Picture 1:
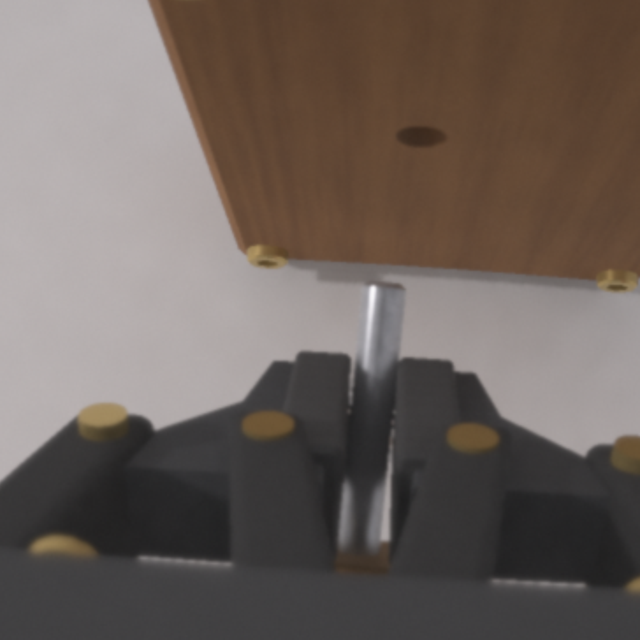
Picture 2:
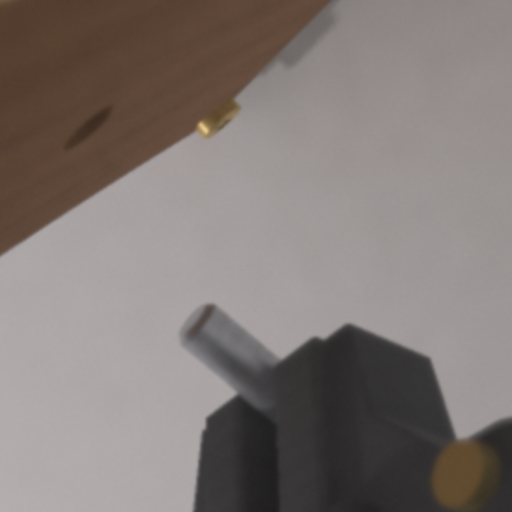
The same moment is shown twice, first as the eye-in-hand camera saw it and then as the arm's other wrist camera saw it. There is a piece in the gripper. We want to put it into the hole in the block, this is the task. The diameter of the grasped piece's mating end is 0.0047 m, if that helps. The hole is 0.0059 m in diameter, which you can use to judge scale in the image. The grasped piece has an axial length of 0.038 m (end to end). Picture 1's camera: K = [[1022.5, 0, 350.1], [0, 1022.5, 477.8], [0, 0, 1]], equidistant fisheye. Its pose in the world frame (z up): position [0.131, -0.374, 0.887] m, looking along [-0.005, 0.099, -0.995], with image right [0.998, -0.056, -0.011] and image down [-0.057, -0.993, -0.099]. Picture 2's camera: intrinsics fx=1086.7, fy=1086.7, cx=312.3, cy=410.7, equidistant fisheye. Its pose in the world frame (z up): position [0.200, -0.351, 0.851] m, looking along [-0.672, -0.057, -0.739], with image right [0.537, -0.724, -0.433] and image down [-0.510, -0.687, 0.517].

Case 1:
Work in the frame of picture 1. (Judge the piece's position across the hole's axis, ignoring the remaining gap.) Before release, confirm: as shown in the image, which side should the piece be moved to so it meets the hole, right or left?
Right

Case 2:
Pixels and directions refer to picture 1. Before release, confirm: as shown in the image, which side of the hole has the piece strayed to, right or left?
Left

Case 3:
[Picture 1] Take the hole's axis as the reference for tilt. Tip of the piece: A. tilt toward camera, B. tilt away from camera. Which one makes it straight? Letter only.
B

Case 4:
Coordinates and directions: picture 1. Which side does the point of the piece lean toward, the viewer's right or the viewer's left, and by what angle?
The viewer's right, 2.5°

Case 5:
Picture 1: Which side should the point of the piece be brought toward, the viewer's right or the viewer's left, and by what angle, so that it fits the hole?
The viewer's left, 2.5°

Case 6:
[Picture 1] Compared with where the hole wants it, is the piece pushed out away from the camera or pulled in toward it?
Pulled in

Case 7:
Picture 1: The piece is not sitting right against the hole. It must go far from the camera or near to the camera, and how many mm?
Far from the camera, by 3 mm.

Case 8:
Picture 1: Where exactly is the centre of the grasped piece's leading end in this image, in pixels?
(384, 282)

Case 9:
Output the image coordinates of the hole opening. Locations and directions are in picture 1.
(421, 137)

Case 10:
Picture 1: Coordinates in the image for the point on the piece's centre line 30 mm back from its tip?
(357, 558)

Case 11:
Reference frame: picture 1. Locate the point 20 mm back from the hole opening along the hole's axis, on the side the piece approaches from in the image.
(413, 304)

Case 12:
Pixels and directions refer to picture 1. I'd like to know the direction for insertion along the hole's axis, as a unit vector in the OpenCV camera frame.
[0.06, -0.99, 0.10]

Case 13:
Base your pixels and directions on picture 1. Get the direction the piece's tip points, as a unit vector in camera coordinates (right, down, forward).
[0.10, -0.98, -0.16]

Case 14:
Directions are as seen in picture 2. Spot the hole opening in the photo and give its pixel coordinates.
(89, 127)

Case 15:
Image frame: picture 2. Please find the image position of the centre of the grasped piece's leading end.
(191, 320)

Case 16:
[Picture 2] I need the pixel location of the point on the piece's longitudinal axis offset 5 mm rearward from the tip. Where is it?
(234, 355)

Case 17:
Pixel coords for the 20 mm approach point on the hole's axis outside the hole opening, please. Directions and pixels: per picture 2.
(240, 299)

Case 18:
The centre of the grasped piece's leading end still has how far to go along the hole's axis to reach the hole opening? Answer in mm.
19 mm

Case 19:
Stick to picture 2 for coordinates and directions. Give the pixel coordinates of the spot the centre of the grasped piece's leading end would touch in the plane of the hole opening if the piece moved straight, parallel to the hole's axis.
(51, 160)

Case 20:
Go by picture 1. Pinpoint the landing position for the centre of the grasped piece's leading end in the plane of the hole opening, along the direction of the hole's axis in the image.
(393, 124)

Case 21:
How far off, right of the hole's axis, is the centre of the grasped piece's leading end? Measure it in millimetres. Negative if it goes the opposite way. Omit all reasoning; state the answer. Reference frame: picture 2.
-4

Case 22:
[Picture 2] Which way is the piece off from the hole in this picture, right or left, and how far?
Left, 4 mm
